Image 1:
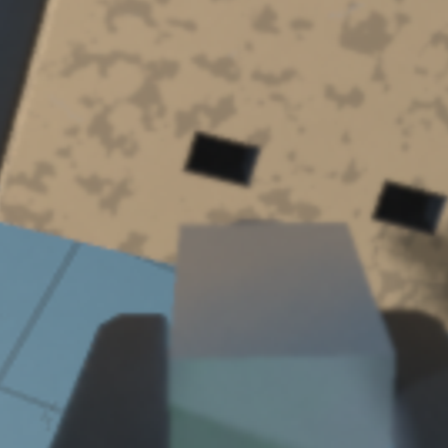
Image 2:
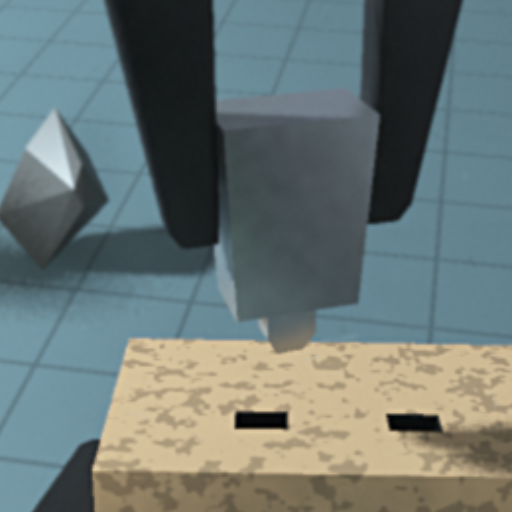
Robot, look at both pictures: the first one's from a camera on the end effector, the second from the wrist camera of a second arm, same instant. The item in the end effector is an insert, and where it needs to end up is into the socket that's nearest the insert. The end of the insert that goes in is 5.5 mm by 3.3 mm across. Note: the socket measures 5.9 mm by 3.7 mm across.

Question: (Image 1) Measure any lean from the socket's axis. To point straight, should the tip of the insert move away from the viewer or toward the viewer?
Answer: away

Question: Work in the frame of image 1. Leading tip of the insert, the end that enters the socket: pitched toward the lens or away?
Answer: Toward the lens

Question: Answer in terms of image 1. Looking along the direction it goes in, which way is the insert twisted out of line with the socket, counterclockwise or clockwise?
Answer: It's twisted 17° counterclockwise out of line.

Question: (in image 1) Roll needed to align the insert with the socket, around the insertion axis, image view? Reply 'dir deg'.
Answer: cw 17

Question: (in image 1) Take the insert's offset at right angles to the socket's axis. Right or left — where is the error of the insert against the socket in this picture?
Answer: Right

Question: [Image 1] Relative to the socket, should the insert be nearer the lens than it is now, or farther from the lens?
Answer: Nearer

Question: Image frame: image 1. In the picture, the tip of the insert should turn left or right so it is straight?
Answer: left

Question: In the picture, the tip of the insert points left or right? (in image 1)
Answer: right
